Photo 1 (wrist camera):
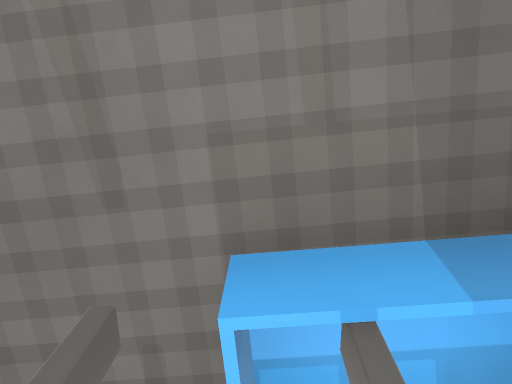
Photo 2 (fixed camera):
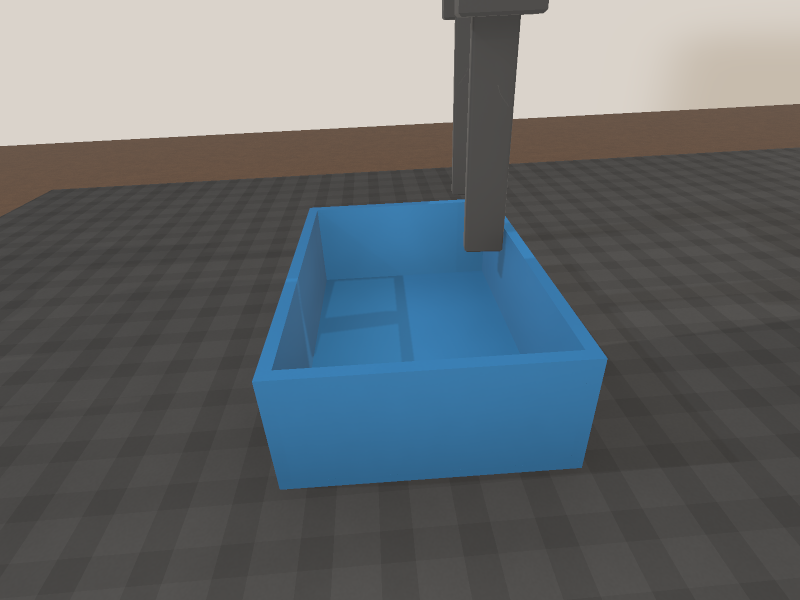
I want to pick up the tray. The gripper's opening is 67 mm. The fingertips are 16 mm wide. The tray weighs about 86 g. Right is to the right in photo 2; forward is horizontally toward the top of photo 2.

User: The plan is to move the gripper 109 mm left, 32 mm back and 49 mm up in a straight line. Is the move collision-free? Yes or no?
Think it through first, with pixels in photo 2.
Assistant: Path of the gripper's tip: [472, 216] to [204, 135]
Height above the table: 32 mm to 80 mm
Nothing is in the way.
Answer: Yes
